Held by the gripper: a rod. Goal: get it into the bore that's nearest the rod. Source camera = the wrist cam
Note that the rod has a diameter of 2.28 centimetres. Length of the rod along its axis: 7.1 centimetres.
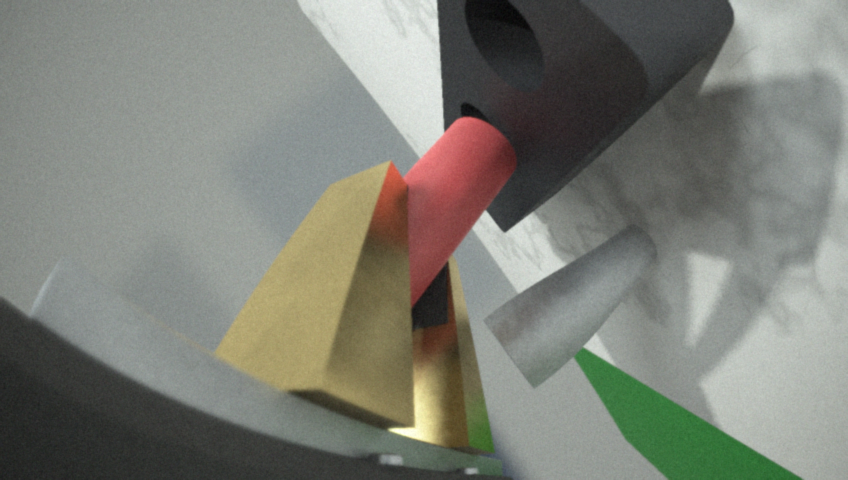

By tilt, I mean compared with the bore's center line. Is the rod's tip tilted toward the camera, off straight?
No.

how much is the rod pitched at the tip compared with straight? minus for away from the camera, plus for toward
-18°

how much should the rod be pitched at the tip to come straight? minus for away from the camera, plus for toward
+18°

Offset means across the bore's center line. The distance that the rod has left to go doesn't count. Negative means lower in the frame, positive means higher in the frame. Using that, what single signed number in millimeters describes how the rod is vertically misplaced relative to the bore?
-3 mm

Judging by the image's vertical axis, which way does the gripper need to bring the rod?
Up

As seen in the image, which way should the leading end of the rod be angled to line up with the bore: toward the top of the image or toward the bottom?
bottom

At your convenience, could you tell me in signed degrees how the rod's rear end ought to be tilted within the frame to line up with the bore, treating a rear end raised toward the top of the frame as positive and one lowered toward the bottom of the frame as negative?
+12°

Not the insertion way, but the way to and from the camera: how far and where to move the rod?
5 mm farther from the camera
